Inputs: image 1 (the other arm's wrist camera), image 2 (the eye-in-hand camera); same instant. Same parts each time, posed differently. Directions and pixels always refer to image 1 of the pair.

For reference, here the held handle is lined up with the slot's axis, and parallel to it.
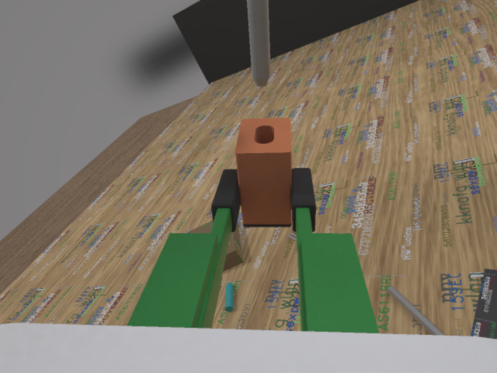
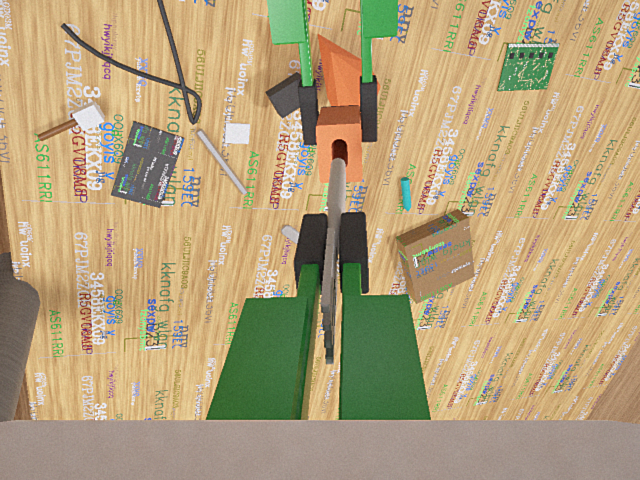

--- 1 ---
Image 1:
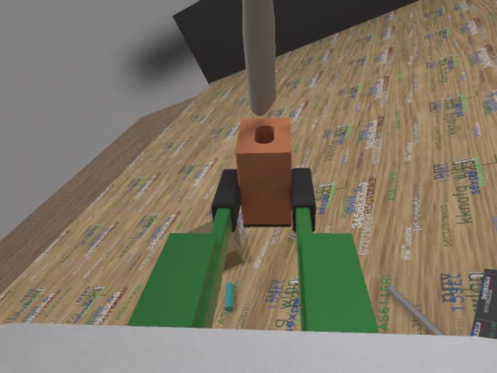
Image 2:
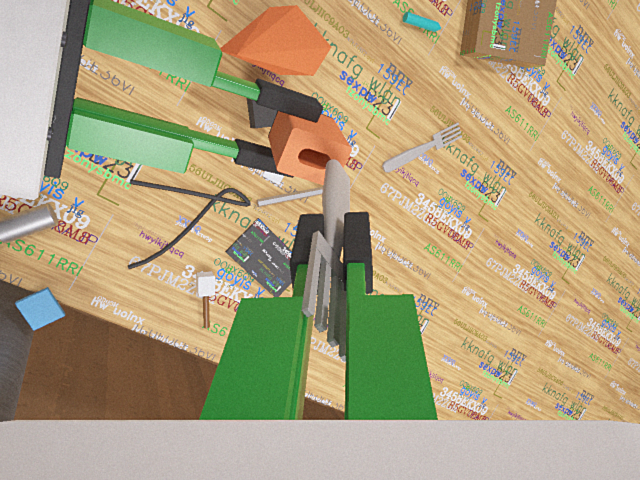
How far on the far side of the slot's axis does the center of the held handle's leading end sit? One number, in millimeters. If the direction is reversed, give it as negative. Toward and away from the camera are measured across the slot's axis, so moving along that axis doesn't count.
+10.2

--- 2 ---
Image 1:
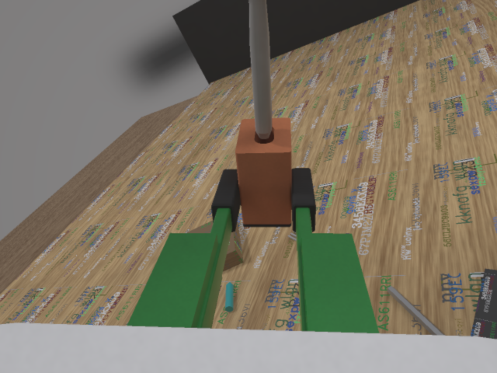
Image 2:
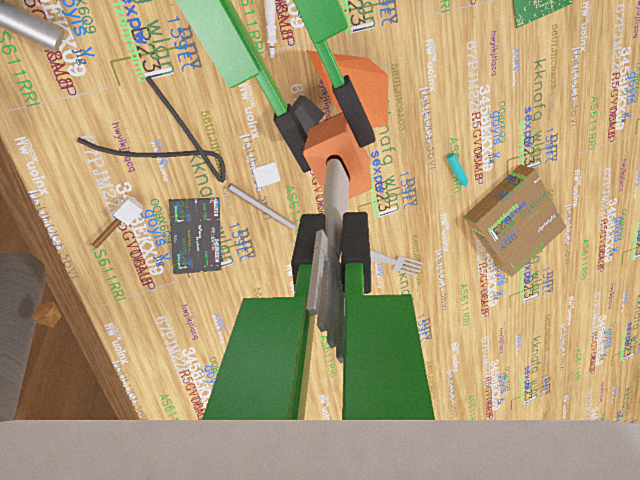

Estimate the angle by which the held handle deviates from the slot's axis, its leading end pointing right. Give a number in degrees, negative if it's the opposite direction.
0

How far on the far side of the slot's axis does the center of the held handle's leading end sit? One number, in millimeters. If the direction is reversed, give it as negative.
-0.2

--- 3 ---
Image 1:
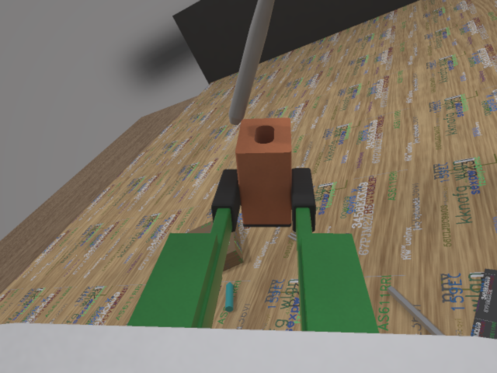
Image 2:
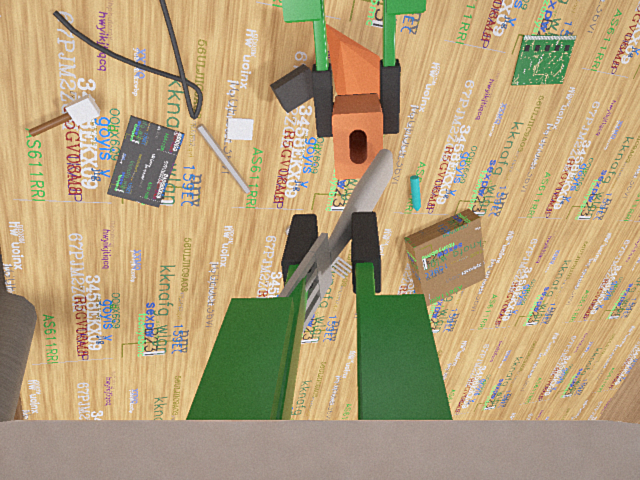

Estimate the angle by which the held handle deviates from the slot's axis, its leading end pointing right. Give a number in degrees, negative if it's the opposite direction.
-19

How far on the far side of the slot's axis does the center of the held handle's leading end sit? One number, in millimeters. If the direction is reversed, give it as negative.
+6.7

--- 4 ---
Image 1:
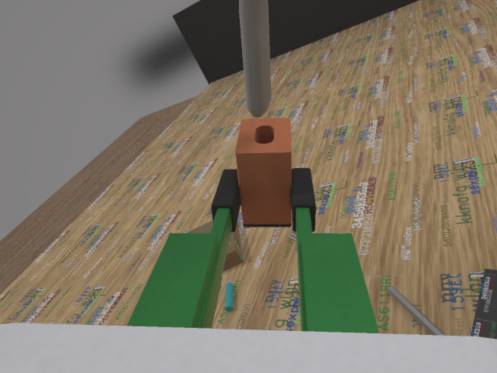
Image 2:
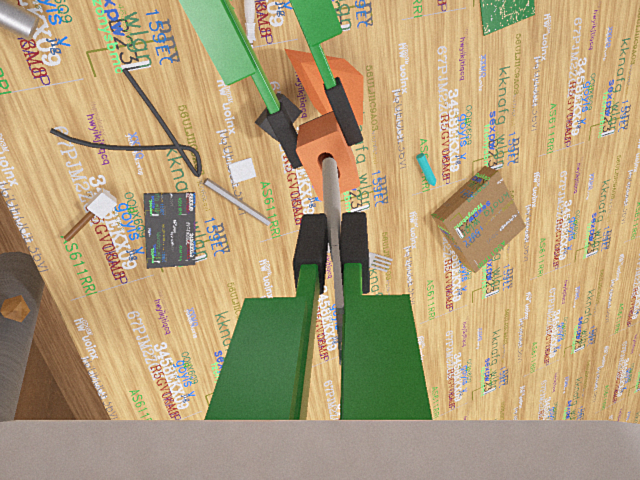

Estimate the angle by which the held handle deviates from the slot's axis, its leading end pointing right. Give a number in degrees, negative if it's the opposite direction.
0

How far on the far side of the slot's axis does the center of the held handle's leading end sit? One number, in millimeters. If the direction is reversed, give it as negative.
-2.6

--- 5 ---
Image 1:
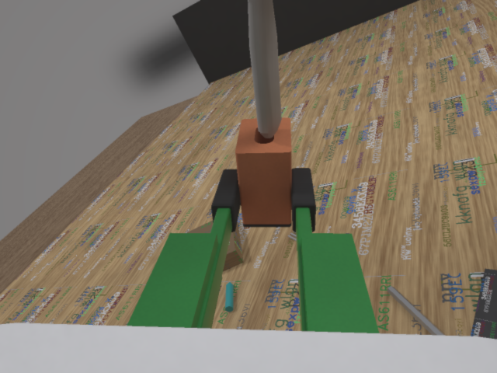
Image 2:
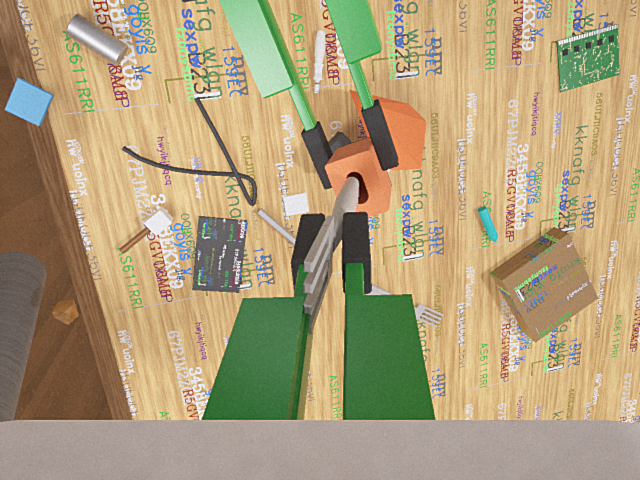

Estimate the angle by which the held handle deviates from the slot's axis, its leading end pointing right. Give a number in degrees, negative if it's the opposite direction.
+2

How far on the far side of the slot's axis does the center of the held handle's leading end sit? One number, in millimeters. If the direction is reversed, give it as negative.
+0.1
